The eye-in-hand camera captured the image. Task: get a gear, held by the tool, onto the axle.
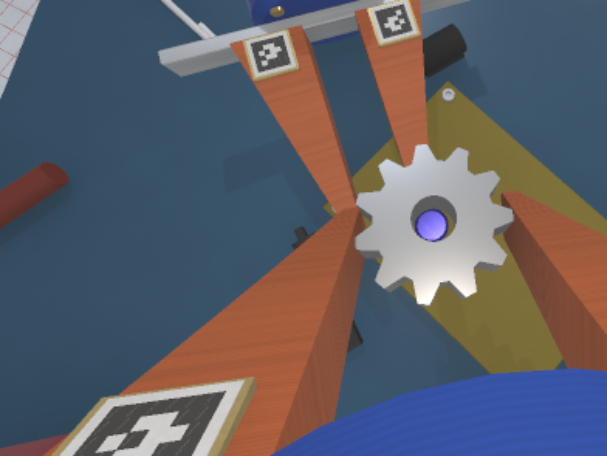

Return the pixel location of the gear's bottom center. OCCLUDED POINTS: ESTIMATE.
x=434, y=229
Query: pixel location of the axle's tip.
x=431, y=225
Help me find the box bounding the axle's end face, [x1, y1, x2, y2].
[417, 211, 445, 239]
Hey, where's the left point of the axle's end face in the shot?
x=417, y=225
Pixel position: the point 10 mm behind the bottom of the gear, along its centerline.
x=433, y=221
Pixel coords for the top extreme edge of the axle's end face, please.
x=431, y=211
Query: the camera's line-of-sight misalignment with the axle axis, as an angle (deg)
3°
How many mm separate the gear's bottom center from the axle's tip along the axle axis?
Unclear from nearly end-on: roughly 0 to 11 mm. A look from the side would help.
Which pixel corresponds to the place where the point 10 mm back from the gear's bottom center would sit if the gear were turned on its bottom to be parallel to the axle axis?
x=433, y=228
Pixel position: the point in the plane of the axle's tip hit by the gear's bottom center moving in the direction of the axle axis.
x=434, y=229
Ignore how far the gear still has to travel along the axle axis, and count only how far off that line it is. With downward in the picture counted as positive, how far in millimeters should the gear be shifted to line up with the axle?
-1.2 mm
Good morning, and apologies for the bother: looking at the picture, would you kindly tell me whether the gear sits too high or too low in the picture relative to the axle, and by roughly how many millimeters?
Too low, by 1.2 mm
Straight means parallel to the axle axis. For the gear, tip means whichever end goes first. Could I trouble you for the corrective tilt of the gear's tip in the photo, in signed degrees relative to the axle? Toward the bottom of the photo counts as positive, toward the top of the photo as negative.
-9°
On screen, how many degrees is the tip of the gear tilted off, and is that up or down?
9°, down
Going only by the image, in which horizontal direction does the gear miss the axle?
Rightward
